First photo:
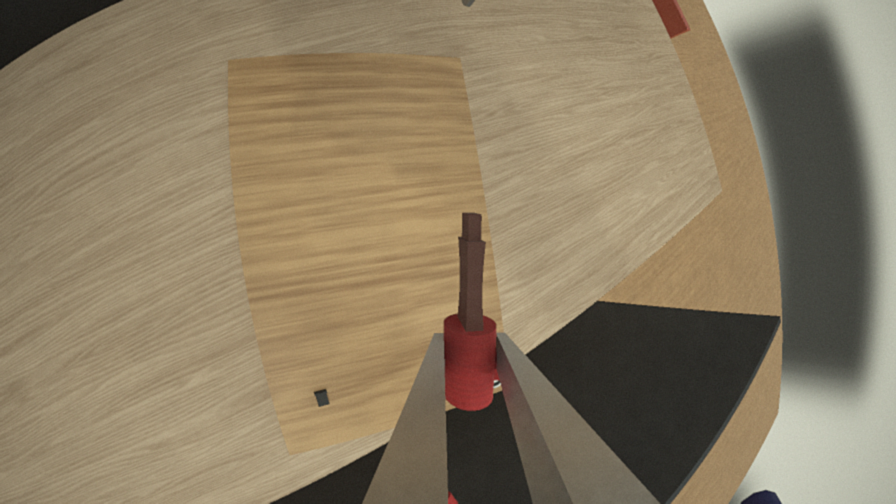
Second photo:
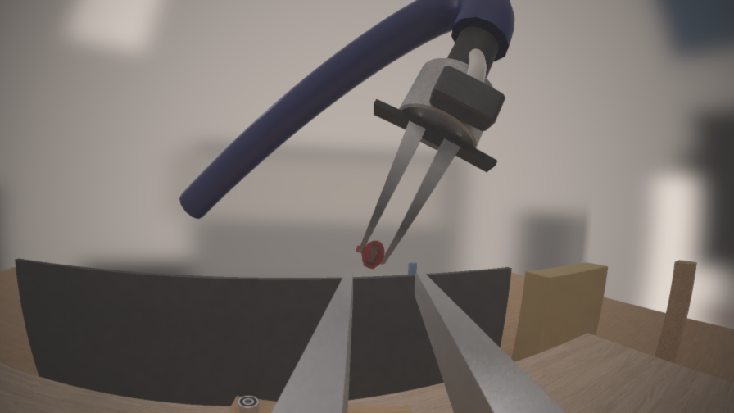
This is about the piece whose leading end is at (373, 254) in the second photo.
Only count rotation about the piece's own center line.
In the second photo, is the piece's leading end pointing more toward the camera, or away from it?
toward

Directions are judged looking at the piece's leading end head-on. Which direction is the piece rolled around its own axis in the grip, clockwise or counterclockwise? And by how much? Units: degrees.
7° counterclockwise
